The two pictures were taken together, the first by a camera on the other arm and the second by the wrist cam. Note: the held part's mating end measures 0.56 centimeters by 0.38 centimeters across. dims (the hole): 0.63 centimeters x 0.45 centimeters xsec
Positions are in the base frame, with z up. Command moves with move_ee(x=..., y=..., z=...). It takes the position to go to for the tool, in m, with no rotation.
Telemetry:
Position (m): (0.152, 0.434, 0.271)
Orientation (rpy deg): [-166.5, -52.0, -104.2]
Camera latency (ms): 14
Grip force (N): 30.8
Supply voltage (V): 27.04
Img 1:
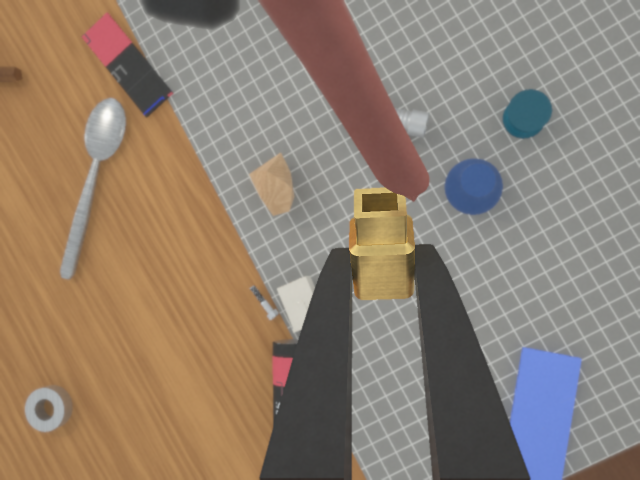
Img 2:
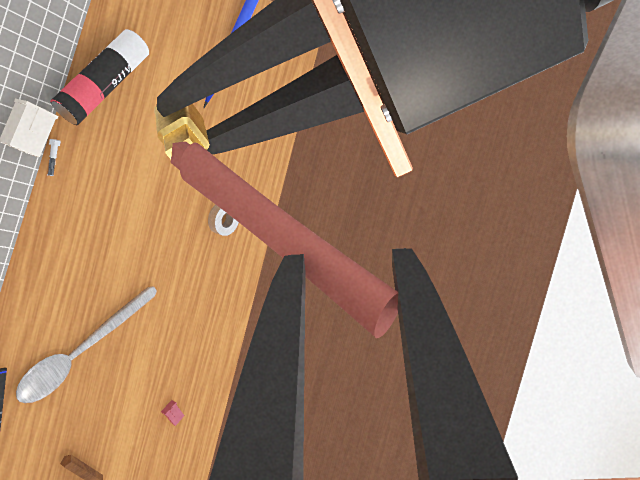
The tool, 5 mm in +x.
move_ee(x=0.157, y=0.434, z=0.271)
